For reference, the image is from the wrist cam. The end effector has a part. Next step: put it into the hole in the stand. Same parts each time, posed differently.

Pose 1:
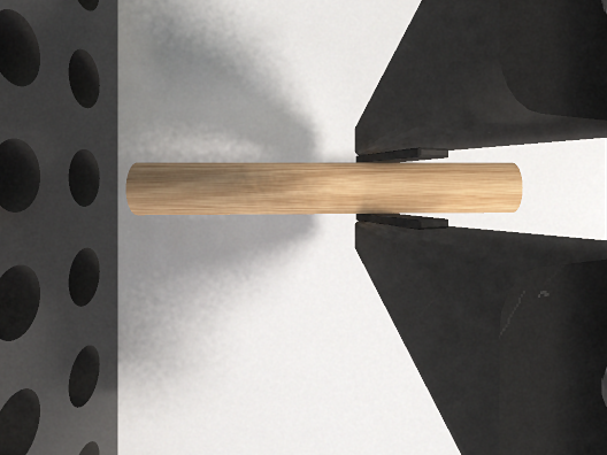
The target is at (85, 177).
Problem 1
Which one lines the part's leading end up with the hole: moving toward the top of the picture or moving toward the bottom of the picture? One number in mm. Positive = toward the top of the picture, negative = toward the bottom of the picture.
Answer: 2.3
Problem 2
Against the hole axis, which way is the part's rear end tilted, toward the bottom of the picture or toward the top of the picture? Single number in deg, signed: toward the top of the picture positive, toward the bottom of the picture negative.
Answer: 0
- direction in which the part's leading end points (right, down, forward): [-1.00, 0.00, -0.07]
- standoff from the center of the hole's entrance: 11.9 mm

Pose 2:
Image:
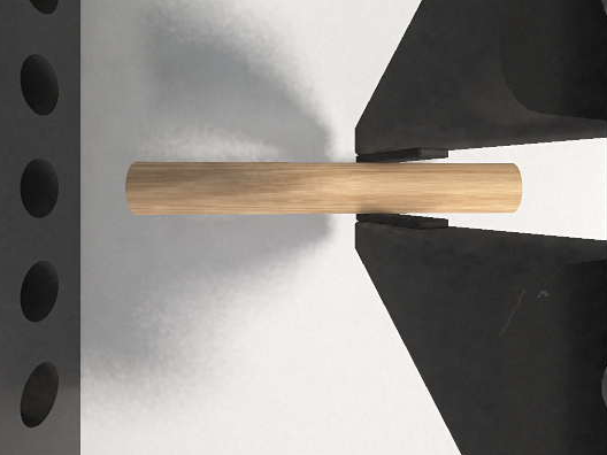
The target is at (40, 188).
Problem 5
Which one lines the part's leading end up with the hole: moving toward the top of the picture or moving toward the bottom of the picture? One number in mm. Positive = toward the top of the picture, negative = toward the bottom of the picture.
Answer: 0.0
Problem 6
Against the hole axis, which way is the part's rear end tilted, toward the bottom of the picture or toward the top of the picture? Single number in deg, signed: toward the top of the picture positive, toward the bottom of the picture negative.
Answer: 0
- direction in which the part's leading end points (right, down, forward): [-1.00, 0.00, -0.08]
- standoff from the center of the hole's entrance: 19.0 mm

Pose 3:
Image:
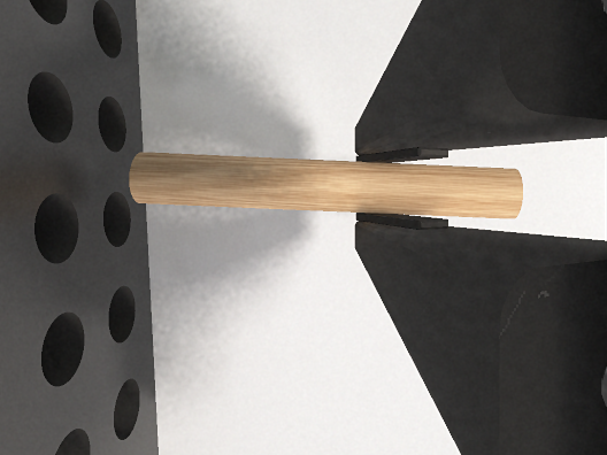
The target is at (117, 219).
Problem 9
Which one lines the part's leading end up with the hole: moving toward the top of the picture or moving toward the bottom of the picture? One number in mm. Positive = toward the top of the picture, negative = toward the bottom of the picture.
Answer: -8.8
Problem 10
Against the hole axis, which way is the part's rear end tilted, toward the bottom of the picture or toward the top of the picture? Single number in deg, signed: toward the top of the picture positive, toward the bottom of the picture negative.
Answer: -5
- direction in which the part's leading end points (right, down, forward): [-1.00, -0.04, -0.02]
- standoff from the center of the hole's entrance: 7.3 mm
